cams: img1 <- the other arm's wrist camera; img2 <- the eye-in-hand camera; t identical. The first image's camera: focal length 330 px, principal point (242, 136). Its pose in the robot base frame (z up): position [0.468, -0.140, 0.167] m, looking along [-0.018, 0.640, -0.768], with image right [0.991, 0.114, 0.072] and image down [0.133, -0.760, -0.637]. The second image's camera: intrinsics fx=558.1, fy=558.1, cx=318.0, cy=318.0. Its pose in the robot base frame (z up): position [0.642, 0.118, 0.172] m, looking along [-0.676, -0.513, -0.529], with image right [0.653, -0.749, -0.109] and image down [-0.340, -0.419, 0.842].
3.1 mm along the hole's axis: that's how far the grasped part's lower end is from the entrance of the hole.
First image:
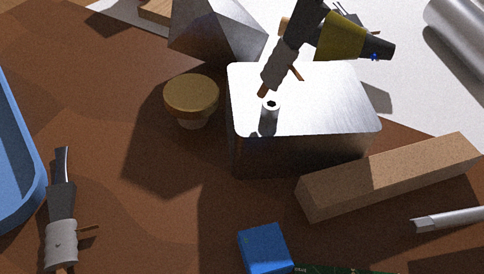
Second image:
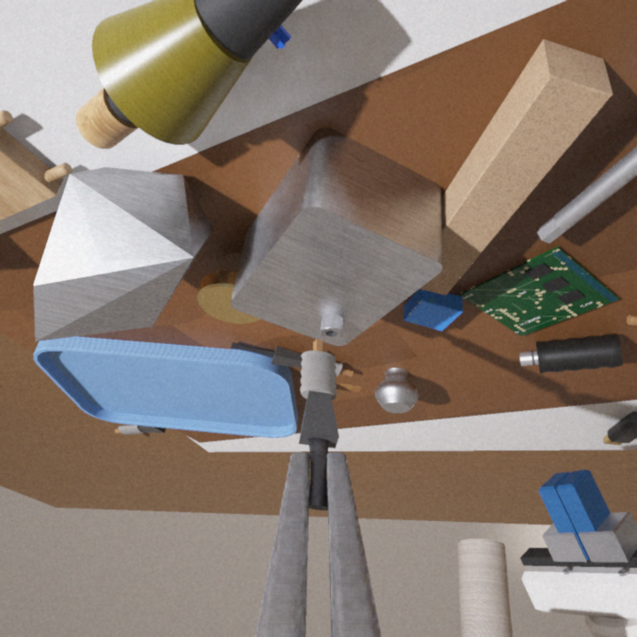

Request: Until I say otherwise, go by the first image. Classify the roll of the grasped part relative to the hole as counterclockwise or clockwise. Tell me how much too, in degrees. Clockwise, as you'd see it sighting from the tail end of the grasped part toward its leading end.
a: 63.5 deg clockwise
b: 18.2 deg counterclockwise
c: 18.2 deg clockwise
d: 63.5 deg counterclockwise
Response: b

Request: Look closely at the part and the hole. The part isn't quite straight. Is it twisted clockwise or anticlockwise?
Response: anticlockwise

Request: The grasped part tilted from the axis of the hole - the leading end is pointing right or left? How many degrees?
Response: 17.7 deg left

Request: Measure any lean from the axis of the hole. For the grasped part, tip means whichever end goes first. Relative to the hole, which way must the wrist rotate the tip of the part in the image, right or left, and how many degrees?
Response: Right, 17.7 degrees

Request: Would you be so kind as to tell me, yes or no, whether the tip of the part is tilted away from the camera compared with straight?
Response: No

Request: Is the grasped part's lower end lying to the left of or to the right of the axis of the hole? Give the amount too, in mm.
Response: 6 mm left

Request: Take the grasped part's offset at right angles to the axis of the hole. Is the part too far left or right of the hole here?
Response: left
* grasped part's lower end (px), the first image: (260, 95)
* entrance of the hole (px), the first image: (271, 103)
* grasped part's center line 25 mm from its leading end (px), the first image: (283, 56)
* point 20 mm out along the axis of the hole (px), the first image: (277, 73)
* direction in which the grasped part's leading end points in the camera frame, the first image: [-0.39, 0.66, 0.64]
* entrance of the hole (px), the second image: (331, 333)
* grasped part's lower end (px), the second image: (318, 342)
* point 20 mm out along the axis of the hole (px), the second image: (326, 374)
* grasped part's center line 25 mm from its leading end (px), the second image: (318, 383)
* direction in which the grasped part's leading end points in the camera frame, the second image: [0.00, -0.63, 0.78]
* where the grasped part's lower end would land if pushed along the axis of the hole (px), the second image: (319, 337)
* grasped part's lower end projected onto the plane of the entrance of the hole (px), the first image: (259, 100)

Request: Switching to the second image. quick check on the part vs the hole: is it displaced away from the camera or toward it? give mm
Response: away from the camera, 4 mm

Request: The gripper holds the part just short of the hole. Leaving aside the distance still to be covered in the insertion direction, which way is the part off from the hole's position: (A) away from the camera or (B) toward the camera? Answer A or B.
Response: A
